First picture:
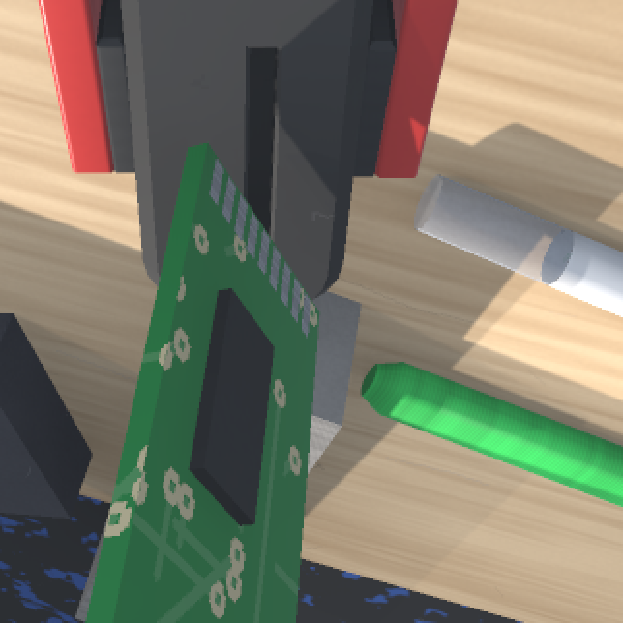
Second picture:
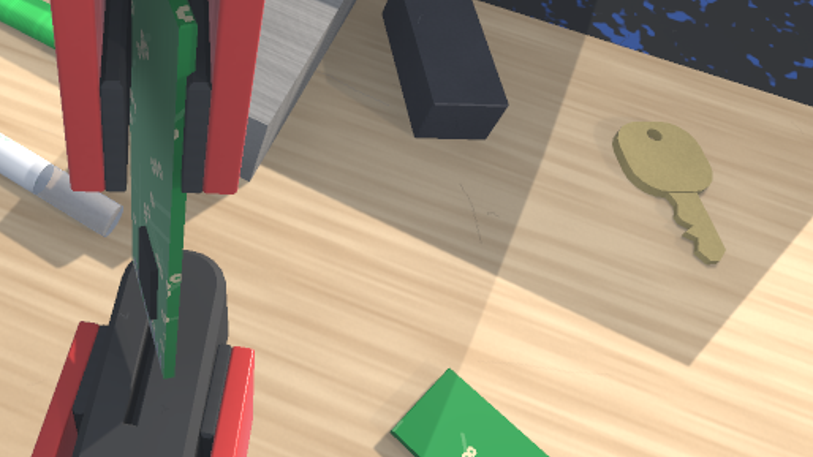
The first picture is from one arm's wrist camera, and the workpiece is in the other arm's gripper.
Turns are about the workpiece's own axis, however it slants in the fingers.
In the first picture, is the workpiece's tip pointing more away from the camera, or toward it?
away

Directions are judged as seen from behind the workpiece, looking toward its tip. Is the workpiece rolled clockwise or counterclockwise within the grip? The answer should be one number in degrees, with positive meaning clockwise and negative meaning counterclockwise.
-14

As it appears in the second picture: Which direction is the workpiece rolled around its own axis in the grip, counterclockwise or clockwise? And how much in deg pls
counterclockwise, 14°

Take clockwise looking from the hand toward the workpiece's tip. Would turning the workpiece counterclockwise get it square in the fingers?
no

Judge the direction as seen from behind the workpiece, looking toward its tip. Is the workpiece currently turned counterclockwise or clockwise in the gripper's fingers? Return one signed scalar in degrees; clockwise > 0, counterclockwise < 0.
-14
